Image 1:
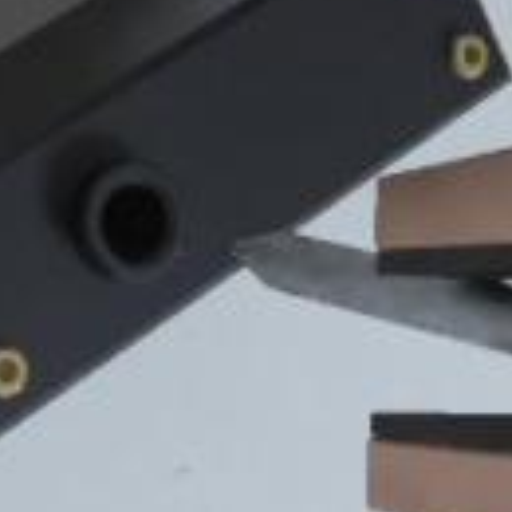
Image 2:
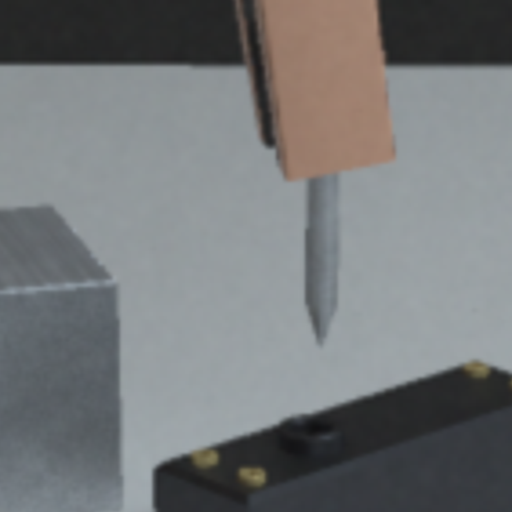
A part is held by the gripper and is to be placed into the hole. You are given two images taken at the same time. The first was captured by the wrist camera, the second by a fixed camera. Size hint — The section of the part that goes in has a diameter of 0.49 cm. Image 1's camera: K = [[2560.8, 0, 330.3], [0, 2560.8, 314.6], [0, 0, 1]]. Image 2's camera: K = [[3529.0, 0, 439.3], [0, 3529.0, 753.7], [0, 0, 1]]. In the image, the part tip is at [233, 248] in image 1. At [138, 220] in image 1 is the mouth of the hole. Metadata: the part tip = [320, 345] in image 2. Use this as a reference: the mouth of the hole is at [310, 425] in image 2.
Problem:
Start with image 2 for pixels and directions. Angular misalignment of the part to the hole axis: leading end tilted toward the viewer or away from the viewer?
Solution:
Away
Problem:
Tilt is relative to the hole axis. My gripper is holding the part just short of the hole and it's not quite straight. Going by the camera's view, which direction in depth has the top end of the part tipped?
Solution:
Toward the camera
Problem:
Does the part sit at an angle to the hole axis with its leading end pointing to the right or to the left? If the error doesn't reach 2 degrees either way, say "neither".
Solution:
neither
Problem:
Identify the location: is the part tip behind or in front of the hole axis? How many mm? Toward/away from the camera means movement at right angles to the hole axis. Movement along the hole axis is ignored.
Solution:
In front, 2.2 mm
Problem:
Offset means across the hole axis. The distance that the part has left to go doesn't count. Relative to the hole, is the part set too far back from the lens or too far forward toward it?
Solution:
Too far forward toward the lens, 2.2 mm.
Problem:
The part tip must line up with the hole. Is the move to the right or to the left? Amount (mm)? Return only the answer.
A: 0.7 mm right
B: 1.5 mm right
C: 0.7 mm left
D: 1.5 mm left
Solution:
D
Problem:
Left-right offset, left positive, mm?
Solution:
-1.5 mm
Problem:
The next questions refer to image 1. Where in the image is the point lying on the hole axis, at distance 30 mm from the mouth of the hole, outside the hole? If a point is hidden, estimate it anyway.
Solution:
[341, 214]
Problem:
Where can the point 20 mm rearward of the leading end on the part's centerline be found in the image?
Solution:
[371, 284]
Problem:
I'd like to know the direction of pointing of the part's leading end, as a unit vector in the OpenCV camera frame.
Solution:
[-0.56, -0.16, 0.82]
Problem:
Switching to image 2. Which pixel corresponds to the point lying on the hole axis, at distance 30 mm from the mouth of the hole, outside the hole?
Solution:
[311, 234]
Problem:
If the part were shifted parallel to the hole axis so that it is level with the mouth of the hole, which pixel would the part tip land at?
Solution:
[320, 430]
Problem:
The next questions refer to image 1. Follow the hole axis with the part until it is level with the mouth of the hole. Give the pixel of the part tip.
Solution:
[147, 249]
